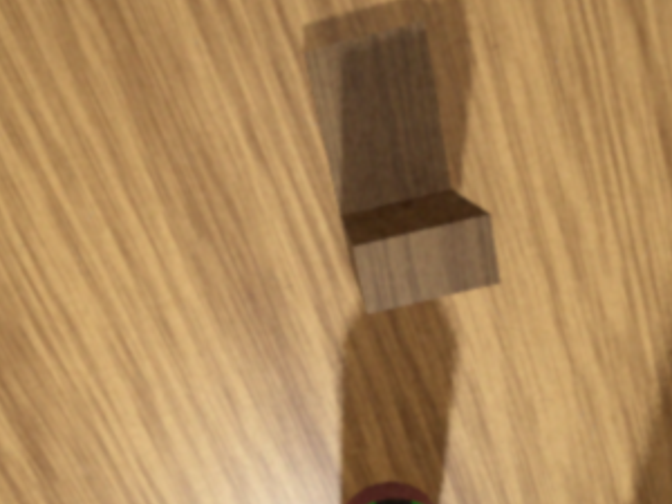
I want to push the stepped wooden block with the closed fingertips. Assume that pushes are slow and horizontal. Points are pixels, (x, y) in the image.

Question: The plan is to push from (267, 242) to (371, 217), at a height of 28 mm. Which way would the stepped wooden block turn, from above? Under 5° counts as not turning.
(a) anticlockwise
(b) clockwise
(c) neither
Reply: c
